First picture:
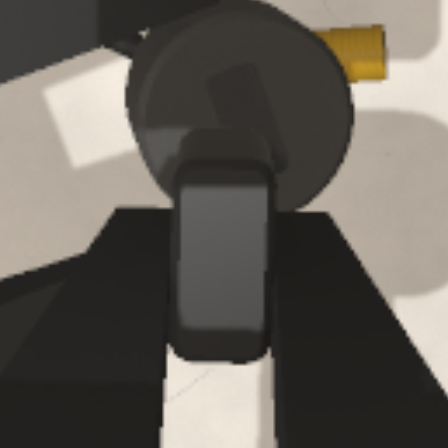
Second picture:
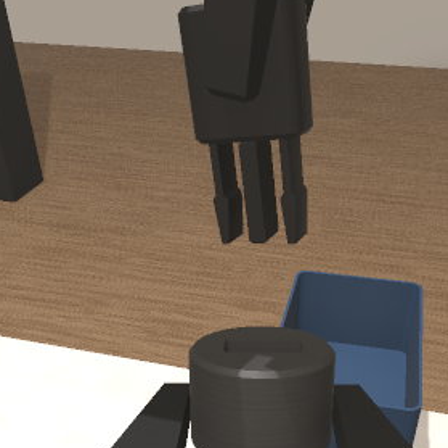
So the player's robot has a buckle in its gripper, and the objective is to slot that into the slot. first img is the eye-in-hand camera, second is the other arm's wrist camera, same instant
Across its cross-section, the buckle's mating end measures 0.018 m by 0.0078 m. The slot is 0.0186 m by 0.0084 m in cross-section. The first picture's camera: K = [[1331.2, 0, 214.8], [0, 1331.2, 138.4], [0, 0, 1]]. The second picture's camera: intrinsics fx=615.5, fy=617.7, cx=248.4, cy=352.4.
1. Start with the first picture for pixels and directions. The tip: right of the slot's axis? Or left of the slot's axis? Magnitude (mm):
8.2 mm left

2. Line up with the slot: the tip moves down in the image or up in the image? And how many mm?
2.8 mm up

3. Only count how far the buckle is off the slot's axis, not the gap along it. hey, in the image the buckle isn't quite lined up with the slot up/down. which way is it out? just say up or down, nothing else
down

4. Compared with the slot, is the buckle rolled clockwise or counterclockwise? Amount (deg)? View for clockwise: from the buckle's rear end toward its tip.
22° clockwise

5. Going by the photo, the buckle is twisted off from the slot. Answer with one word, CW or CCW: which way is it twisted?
CW

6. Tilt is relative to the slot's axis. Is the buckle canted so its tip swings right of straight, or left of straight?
Right

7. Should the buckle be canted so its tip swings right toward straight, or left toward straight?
Left

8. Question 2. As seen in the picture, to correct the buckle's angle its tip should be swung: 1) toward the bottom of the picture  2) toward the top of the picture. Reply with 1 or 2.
2

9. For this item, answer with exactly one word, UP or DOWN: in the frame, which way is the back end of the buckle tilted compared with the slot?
UP
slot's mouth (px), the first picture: (248, 123)
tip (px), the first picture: (221, 186)
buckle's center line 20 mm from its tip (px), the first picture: (221, 217)
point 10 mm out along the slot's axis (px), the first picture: (259, 137)
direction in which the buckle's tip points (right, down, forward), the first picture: [0.00, -0.15, 0.99]
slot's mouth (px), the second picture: (263, 346)
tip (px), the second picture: (264, 238)
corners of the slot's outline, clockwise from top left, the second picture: (224, 340), (301, 340), (304, 352), (223, 352)
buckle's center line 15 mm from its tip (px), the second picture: (256, 163)
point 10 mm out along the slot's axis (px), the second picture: (264, 305)
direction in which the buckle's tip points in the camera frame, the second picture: [0.11, 0.89, 0.44]
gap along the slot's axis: 26.6 mm
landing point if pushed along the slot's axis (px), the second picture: (263, 359)
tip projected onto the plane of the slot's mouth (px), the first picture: (195, 143)

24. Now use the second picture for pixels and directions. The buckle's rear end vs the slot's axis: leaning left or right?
left

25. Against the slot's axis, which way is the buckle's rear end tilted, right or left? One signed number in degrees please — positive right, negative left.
-6
